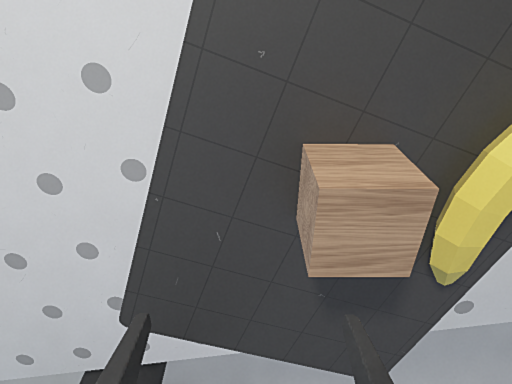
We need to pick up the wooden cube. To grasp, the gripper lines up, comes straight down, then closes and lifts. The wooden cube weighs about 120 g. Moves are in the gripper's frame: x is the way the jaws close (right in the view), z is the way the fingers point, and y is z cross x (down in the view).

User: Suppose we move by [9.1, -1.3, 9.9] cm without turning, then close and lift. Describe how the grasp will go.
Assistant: A finger hits the wooden cube on the way in.

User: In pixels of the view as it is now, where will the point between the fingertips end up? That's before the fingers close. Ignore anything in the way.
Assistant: [391, 176]

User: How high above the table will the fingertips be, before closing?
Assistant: 0.9 cm

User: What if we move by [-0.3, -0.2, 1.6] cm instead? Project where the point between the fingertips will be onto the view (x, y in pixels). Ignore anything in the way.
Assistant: [241, 283]

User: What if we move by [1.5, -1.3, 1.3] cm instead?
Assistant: [284, 271]
